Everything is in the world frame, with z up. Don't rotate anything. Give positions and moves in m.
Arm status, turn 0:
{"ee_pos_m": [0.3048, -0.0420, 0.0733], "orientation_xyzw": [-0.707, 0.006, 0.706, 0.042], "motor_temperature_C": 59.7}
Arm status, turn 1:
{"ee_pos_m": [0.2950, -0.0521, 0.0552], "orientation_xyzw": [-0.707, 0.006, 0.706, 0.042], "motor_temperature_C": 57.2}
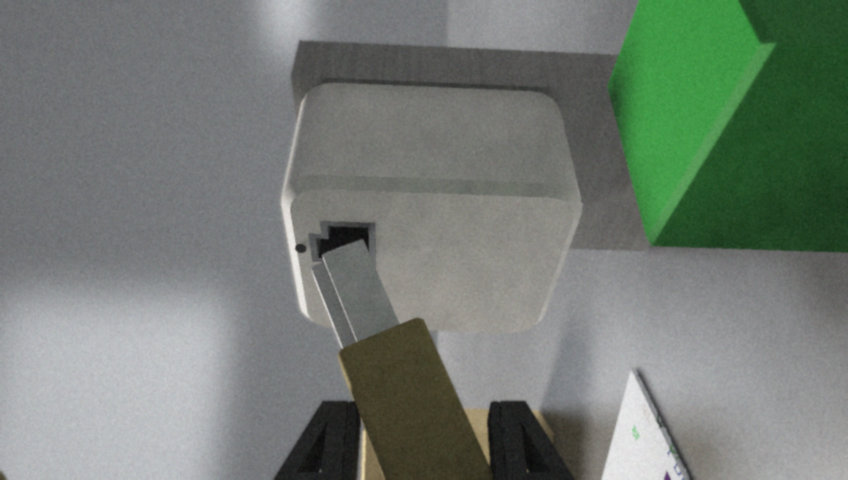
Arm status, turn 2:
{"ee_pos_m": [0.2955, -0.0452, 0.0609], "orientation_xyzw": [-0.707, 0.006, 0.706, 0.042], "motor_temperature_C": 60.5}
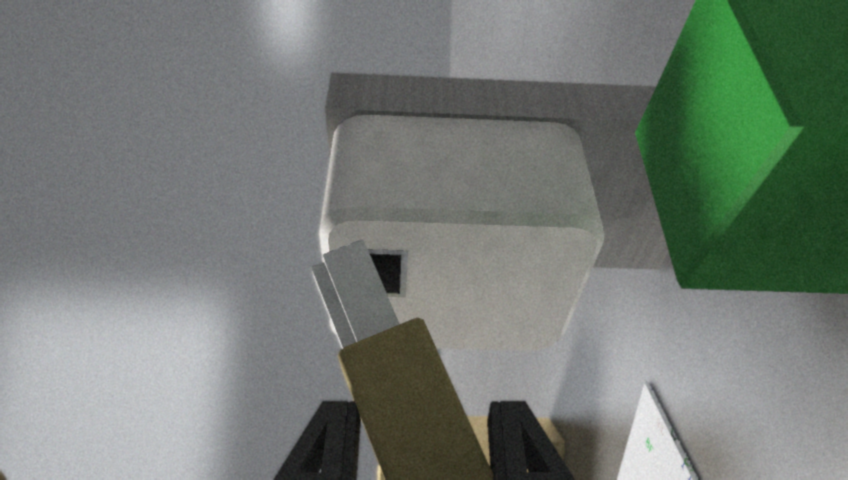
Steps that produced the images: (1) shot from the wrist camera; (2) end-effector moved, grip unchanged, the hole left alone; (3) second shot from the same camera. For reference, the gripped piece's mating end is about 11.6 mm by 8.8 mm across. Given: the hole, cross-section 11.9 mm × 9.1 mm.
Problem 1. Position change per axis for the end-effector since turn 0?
[-0.0093, -0.0032, -0.0124]
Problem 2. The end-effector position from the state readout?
[0.2955, -0.0452, 0.0609]
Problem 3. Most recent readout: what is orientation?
[-0.707, 0.006, 0.706, 0.042]
